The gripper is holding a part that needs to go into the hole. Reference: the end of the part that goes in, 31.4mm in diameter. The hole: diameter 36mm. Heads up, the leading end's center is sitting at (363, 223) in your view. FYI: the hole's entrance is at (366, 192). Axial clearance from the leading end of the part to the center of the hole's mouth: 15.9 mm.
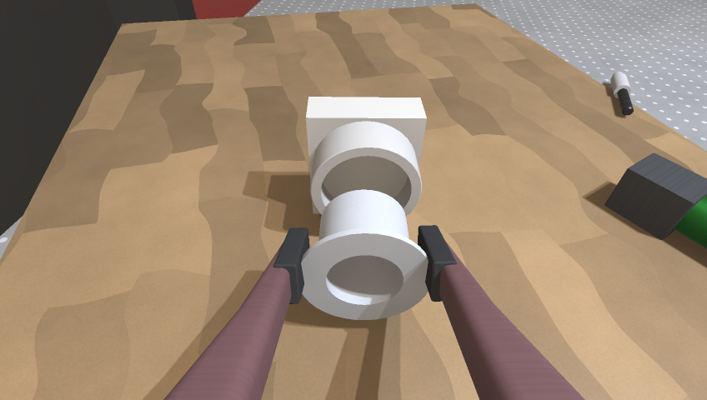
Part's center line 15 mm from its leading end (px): (364, 253)
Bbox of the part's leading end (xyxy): [320, 189, 406, 252]
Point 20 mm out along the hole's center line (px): (368, 229)
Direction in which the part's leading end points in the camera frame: [0.00, -0.65, 0.76]
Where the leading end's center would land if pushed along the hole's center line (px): (361, 194)
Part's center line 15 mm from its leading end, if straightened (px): (365, 255)
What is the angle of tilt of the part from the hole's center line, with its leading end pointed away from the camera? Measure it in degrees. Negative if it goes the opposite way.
3
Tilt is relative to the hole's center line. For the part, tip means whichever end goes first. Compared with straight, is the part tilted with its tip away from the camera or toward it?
It's tilted with its tip away from the camera.
